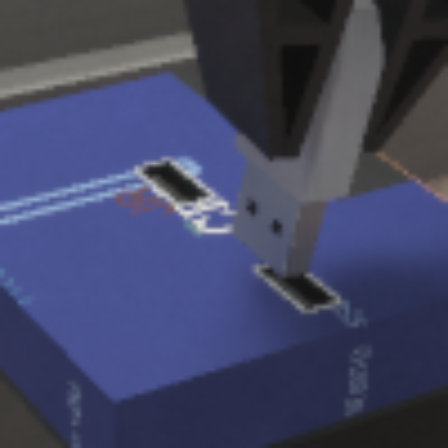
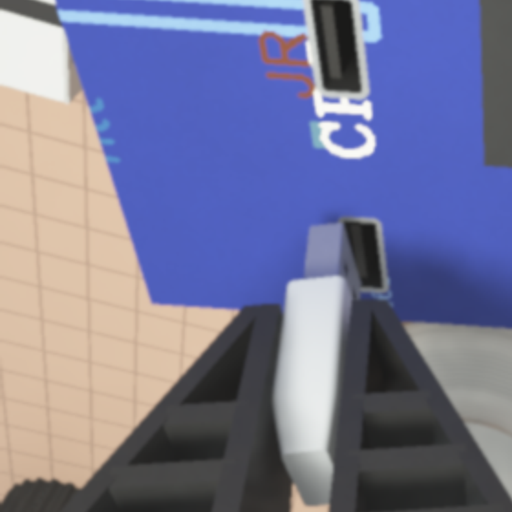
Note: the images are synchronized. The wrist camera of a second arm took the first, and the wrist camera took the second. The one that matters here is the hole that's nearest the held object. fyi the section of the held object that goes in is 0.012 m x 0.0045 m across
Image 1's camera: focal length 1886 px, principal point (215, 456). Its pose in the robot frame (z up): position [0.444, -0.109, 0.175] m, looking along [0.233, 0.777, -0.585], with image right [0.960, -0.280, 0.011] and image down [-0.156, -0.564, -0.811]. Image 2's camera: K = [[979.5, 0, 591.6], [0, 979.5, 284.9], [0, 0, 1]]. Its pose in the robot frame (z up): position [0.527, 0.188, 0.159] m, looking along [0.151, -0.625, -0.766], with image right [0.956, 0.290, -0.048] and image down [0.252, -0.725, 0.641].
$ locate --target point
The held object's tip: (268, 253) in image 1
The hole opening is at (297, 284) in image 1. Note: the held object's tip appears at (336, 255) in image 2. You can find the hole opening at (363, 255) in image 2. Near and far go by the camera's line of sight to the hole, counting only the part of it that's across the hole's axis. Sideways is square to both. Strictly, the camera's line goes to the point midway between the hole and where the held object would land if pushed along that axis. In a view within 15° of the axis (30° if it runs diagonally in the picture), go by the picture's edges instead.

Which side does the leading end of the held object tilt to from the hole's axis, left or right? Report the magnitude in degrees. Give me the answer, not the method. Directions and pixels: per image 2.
left, 11 deg

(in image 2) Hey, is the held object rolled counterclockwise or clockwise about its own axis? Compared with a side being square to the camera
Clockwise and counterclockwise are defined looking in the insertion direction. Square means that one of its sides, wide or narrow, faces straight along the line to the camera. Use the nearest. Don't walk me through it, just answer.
counterclockwise

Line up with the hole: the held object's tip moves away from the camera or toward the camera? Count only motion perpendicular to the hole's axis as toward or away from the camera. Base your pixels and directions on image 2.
away

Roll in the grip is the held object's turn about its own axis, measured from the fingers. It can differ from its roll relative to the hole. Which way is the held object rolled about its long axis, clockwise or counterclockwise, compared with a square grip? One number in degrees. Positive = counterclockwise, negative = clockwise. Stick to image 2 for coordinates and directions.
5

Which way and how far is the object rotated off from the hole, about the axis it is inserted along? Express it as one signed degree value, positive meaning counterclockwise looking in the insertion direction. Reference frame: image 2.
+5°

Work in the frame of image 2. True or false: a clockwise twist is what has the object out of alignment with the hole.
False
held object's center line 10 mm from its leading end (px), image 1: (285, 185)
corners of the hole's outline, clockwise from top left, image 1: (257, 268), (287, 260), (337, 301), (306, 310)
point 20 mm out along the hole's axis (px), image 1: (302, 146)
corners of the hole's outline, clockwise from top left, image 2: (342, 220), (376, 222), (383, 288), (352, 286)
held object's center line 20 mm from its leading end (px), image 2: (325, 365)
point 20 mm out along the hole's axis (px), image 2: (328, 351)
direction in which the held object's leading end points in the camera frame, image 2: [-0.12, -0.71, 0.69]
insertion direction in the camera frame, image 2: [0.05, -0.64, 0.77]
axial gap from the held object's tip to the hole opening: 4.0 mm
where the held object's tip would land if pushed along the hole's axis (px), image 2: (343, 237)
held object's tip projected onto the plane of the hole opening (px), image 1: (267, 279)

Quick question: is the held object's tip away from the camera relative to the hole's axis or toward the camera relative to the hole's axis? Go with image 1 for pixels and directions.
away

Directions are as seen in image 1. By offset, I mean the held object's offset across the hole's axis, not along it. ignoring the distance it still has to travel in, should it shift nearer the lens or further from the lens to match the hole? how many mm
nearer the lens, 1.0 mm

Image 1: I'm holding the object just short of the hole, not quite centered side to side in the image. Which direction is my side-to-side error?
Leftward.
